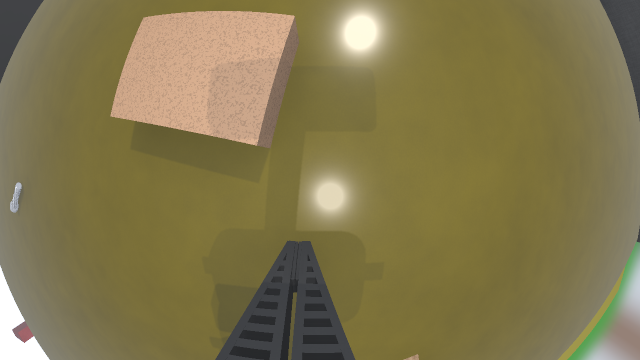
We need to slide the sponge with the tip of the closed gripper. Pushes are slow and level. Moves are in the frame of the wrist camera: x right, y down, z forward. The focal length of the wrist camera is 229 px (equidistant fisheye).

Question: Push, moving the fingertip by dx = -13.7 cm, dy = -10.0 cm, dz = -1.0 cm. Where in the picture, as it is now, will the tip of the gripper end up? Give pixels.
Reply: (114, 92)

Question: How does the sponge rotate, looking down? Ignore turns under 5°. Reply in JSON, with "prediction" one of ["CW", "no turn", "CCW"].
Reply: {"prediction": "CW"}
